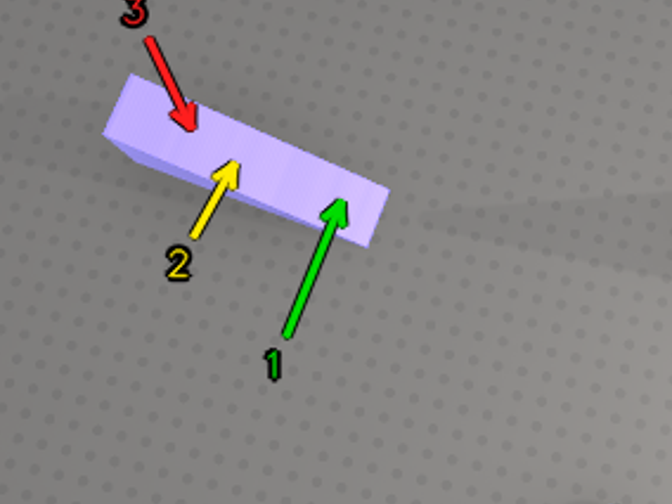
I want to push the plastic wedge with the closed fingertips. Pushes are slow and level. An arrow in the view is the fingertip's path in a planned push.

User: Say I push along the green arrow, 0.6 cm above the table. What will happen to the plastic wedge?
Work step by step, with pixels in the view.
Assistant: The push goes from [286, 335] to [340, 203].
In the view, it goes mostly up.
The center of mass is at [221, 155]. Projected to the push's height, it's at [226, 160].
The push's line passes right of the center of mass.
Pushing up, right of the center of mass, turns it counterclockwise.
Answer: It slides, and turns counterclockwise by about 20° (seen from above).
